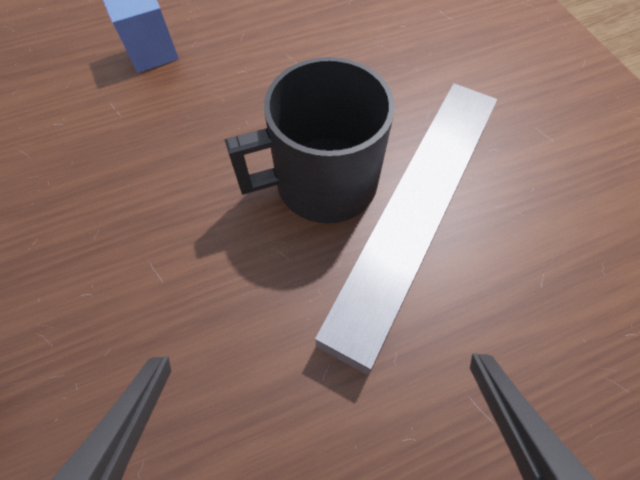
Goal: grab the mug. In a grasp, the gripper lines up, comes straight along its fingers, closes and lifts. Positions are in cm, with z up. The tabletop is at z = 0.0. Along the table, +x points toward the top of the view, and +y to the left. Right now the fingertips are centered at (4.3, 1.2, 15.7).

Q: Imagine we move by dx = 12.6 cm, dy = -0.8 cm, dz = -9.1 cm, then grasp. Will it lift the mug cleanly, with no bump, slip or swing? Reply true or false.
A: false
